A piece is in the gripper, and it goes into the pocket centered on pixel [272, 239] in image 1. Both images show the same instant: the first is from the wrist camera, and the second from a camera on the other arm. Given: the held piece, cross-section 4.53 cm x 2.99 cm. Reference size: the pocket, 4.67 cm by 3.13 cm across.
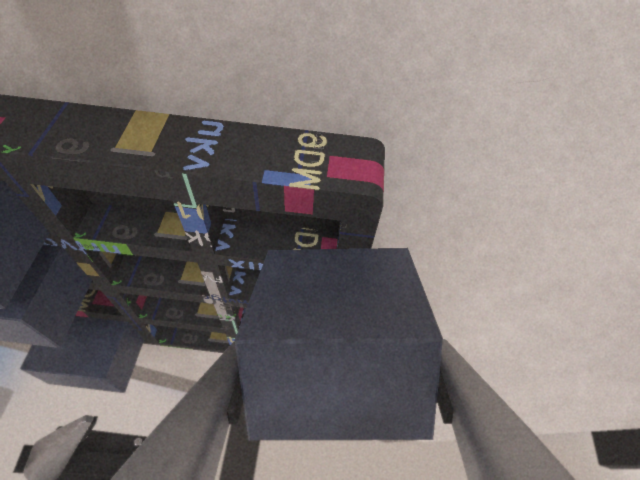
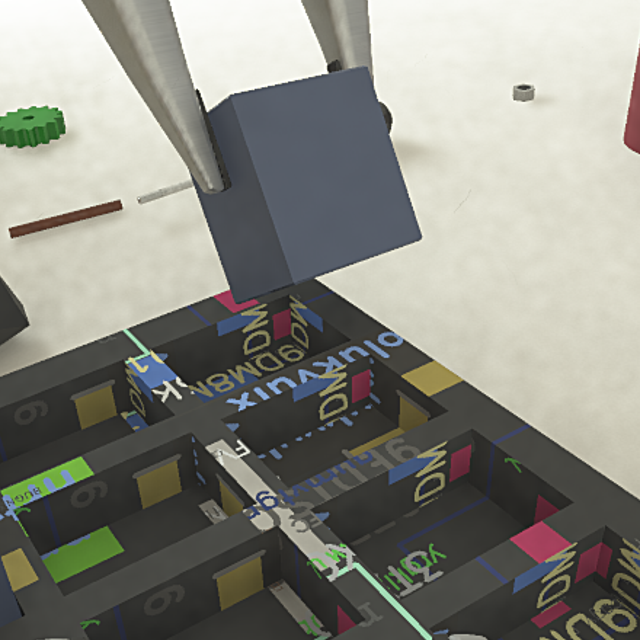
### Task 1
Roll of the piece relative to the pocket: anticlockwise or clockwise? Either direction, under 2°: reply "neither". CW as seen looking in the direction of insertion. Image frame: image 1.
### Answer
Anticlockwise

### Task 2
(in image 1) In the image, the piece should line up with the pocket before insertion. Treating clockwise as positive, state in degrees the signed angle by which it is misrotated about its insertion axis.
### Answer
-7.3°

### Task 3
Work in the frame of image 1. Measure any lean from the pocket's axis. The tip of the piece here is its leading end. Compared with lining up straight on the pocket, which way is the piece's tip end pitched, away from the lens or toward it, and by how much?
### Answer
Away from the lens, 33.5°

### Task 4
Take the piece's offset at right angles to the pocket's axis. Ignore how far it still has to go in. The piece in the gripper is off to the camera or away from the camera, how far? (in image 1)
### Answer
Away from the camera, 1.4 mm.

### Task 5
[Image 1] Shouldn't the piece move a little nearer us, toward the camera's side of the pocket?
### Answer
Yes
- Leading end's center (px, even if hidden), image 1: (338, 288)
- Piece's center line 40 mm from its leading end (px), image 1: (338, 367)
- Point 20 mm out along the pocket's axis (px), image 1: (261, 289)
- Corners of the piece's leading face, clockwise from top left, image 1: (270, 251), (405, 248), (402, 323), (277, 324)
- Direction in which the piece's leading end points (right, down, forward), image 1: [0.02, -0.38, 0.92]
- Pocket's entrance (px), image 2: (249, 344)
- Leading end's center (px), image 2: (328, 272)
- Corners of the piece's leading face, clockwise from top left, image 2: (238, 304), (356, 262), (420, 240), (295, 284)
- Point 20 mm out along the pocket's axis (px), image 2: (243, 281)
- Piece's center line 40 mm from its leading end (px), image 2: (281, 132)
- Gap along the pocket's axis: 14.8 mm
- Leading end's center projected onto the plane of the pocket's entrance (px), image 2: (330, 318)
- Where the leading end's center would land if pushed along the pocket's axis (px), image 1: (342, 251)
